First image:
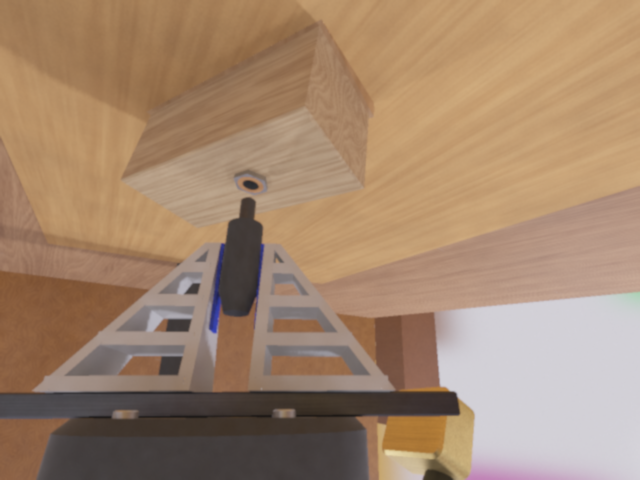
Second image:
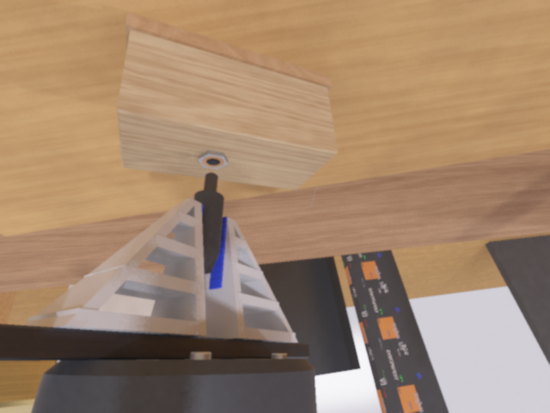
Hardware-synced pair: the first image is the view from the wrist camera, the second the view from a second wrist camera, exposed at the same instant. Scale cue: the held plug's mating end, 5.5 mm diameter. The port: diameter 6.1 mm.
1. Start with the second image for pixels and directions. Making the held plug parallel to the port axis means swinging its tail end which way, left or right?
Right
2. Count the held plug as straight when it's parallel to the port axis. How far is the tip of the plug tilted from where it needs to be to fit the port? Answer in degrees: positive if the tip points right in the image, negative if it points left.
+5°
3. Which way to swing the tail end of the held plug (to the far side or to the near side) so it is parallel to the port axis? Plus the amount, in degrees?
Far side, 5°
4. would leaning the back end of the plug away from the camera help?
yes
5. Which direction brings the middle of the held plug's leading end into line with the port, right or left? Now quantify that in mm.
Right, 0.5 mm
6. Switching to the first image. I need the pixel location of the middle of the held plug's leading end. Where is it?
[248, 199]
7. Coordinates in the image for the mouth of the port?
[250, 185]
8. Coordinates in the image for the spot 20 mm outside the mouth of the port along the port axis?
[238, 232]
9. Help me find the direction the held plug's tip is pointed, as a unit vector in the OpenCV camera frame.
[-0.01, -0.89, 0.46]
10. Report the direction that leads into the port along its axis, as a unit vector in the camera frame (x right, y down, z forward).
[0.11, -0.88, 0.46]
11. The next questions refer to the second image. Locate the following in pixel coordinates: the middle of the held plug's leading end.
[211, 174]
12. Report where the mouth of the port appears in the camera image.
[213, 161]
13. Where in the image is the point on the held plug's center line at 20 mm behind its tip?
[207, 217]
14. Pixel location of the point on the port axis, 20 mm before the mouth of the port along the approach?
[212, 204]
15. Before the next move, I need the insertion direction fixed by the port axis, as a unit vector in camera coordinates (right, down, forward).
[-0.07, -0.93, 0.37]
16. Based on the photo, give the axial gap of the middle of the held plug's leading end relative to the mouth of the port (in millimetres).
6.5 mm
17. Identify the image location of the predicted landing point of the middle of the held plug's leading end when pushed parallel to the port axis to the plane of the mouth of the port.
[212, 161]
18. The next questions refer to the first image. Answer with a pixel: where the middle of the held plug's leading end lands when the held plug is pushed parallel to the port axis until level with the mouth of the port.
[252, 185]
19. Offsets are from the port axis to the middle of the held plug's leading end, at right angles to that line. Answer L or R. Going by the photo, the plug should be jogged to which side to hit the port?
L
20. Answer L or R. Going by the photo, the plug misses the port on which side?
R
